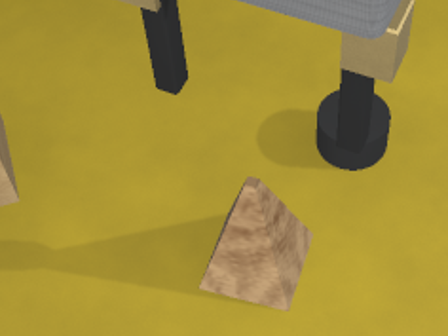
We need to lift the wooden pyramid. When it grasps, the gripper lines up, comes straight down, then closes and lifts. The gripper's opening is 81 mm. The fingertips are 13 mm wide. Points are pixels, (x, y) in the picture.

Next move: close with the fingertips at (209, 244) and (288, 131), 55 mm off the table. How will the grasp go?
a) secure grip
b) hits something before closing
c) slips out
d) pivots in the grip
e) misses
a
